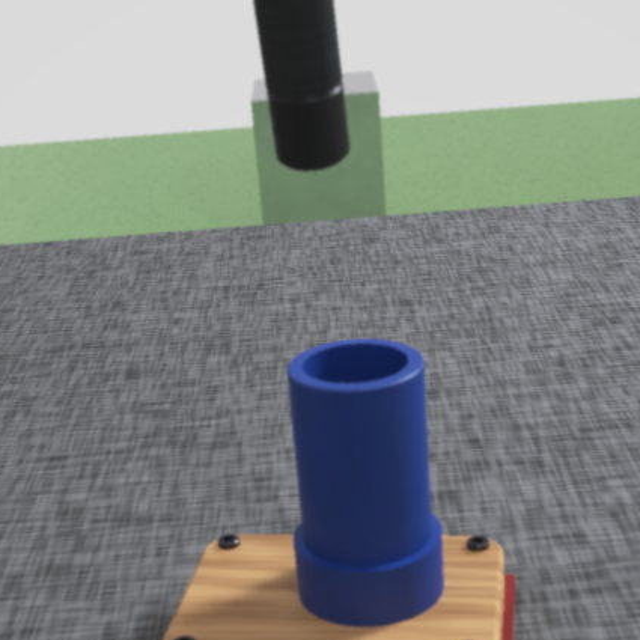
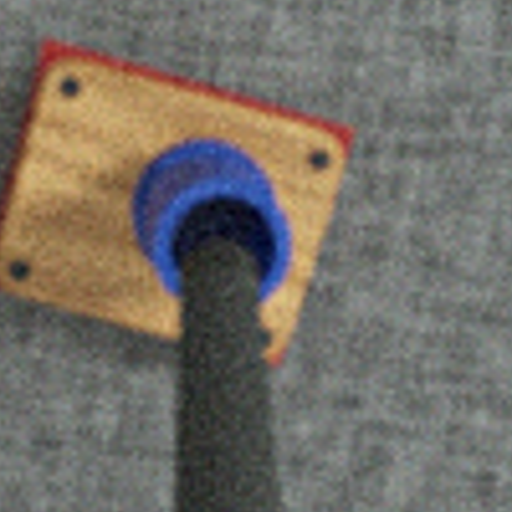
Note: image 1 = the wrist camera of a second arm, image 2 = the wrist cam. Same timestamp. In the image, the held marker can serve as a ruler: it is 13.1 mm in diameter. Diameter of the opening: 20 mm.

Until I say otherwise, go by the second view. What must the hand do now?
Tilt the held marker's rear end 4° right and 11° up in the image, pivoting on its leading end. Shift the held marker 4.4 mm right. Then guide it straight in.

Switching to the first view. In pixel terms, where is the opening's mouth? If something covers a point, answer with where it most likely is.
(355, 362)

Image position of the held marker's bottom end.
(313, 157)

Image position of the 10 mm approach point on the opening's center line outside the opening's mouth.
(351, 312)

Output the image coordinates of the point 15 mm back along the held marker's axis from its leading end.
(303, 74)

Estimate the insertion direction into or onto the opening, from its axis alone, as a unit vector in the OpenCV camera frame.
[0.07, 0.90, 0.44]

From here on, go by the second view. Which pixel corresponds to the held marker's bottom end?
(217, 277)

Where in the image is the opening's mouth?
(223, 248)

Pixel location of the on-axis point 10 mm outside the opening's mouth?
(228, 258)

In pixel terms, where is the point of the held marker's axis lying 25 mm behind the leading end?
(220, 341)

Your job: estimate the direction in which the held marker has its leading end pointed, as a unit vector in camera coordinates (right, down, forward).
[0.02, -0.45, 0.89]

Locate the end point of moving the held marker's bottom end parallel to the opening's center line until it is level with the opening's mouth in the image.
(198, 237)

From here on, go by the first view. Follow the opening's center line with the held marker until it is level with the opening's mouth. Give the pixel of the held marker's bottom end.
(330, 361)

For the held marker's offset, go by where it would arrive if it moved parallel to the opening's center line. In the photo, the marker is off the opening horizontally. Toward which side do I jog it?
The right side

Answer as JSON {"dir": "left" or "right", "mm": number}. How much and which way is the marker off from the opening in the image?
{"dir": "left", "mm": 4.7}
